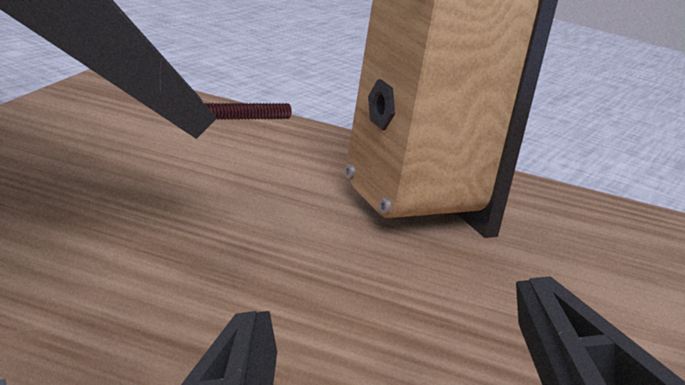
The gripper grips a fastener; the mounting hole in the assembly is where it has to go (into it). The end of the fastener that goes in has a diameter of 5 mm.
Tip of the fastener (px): (288, 111)
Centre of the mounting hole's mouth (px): (378, 104)
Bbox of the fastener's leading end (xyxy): [285, 103, 292, 119]
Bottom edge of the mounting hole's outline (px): (378, 114)
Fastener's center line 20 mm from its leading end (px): (225, 111)
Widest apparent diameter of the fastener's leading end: 16 px
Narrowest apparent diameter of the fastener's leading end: 7 px
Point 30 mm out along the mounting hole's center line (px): (292, 106)
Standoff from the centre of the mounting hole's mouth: 33.2 mm
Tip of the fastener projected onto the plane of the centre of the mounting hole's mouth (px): (386, 109)

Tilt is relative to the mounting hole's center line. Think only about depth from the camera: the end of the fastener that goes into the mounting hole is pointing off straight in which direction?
Away from the camera

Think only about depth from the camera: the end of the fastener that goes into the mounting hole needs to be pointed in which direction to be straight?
Toward the camera

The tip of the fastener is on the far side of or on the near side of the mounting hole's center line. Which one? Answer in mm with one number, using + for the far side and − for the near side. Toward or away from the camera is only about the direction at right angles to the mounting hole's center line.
-4.8

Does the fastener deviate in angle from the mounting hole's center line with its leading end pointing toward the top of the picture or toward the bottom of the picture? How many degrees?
Down, 1°
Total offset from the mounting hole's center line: 5.0 mm
